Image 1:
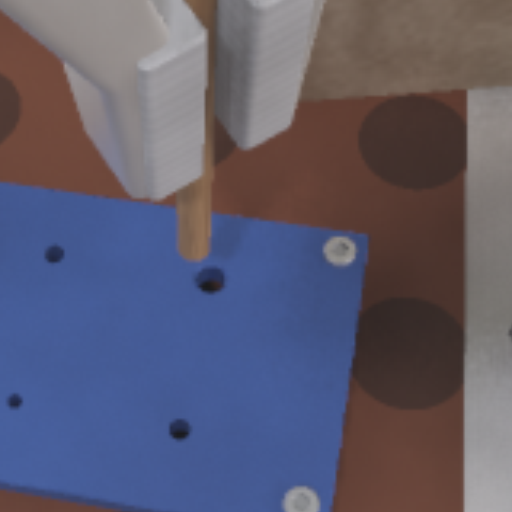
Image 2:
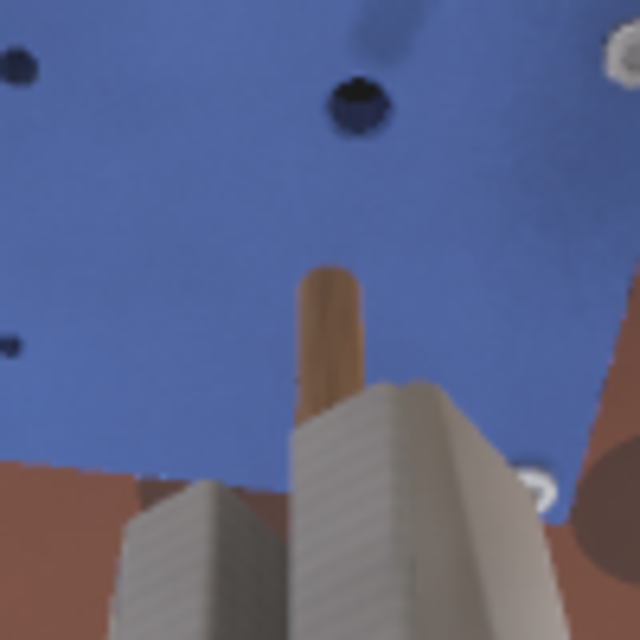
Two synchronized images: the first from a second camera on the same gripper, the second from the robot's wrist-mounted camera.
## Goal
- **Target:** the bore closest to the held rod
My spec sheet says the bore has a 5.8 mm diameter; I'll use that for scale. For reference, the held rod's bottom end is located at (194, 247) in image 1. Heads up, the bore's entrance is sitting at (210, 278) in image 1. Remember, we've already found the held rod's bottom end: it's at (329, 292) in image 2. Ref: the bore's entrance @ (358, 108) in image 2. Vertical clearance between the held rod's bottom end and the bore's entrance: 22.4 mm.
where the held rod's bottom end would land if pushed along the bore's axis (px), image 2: (334, 162)
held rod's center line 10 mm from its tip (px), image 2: (330, 358)
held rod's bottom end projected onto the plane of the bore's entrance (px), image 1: (197, 303)
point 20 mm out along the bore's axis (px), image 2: (356, 221)
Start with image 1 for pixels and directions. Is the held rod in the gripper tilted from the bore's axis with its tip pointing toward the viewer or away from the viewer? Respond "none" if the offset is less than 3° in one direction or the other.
none
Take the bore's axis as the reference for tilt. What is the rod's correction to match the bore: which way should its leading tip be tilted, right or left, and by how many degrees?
Right, 2 degrees
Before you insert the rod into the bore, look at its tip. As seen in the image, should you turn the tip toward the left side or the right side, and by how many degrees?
The right side, 2 degrees
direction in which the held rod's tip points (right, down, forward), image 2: [0.02, -0.60, 0.80]
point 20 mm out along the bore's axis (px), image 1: (208, 226)
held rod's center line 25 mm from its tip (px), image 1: (193, 161)
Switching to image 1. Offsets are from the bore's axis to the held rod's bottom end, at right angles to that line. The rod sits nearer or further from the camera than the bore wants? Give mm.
Nearer, 5.5 mm.
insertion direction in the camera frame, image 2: [0.05, -0.62, 0.78]
